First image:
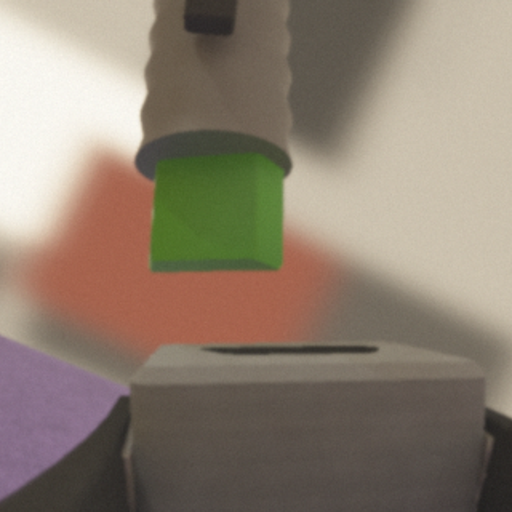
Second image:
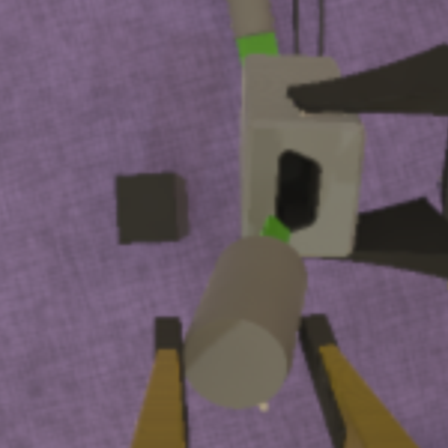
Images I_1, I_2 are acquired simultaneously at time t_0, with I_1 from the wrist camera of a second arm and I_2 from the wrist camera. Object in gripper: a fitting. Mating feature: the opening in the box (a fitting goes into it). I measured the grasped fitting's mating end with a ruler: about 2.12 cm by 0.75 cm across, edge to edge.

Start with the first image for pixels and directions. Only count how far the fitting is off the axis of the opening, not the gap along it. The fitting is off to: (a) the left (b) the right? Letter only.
a
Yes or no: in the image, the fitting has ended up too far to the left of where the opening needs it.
Yes
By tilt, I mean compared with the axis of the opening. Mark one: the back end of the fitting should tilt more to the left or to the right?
left
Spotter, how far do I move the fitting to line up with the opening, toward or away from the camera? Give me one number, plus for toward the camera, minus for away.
+6 mm
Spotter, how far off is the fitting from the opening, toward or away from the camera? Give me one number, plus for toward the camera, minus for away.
-6 mm
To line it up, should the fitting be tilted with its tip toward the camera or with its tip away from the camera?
Tilt it 10° with its tip away from the camera.
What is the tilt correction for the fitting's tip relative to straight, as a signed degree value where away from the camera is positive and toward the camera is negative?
+10°
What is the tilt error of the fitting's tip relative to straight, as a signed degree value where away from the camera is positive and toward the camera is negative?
-10°
